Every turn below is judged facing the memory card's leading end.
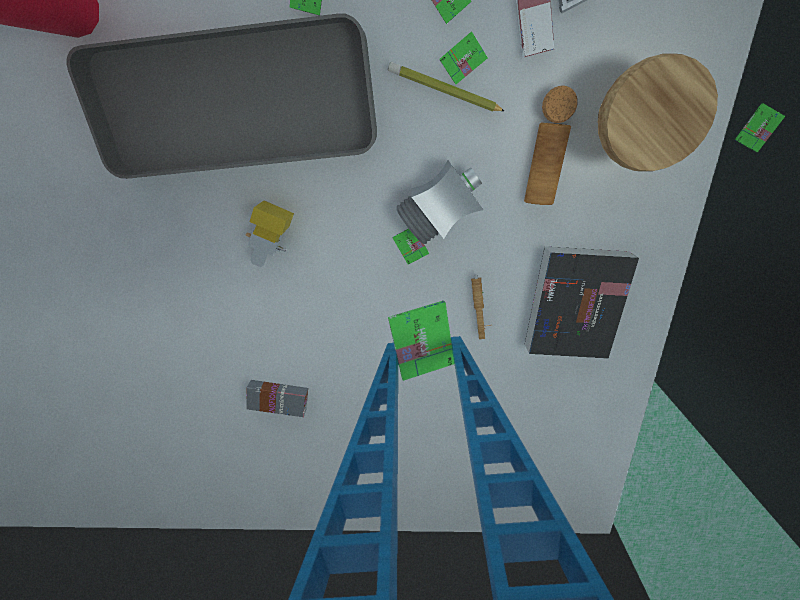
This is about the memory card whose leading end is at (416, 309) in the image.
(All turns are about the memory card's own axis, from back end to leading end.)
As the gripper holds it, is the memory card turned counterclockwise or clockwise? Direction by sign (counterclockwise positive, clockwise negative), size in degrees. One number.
+16
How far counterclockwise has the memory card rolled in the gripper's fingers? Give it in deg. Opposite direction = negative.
+16
